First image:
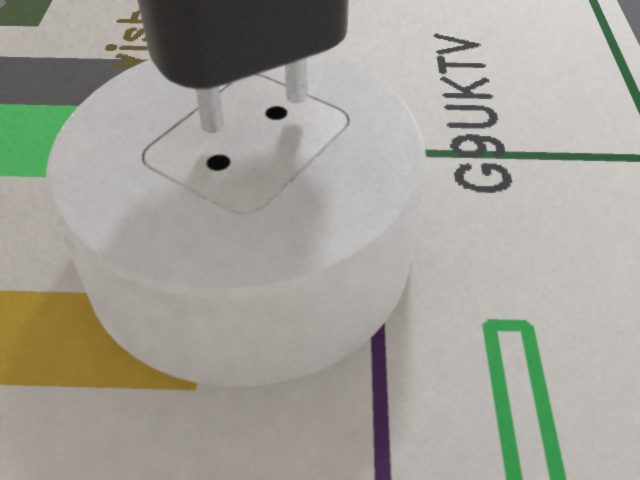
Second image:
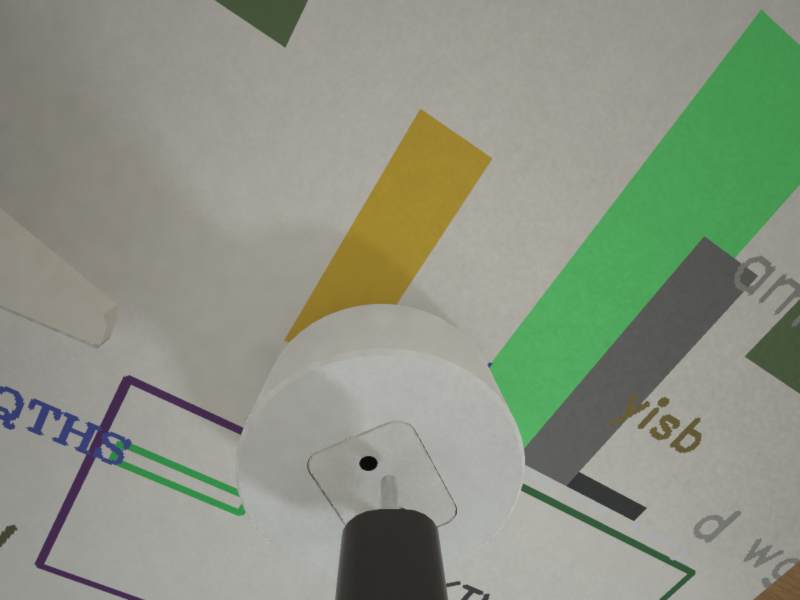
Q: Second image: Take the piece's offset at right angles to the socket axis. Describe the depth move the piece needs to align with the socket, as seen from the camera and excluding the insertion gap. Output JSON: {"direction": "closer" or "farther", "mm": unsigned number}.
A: {"direction": "closer", "mm": 2.6}

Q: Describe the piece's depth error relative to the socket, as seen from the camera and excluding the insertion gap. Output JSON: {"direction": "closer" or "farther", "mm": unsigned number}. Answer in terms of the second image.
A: {"direction": "farther", "mm": 2.6}

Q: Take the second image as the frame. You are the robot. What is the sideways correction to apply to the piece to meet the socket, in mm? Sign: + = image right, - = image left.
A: -1.2 mm

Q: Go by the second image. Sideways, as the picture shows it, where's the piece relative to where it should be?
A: Too far right

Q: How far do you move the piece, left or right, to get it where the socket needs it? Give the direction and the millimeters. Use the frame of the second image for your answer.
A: 1.2 mm left

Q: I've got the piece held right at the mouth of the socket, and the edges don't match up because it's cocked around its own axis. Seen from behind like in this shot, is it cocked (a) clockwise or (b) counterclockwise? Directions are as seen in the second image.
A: a

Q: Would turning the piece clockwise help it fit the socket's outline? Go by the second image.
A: No.

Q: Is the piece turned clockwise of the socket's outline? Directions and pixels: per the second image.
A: Yes.
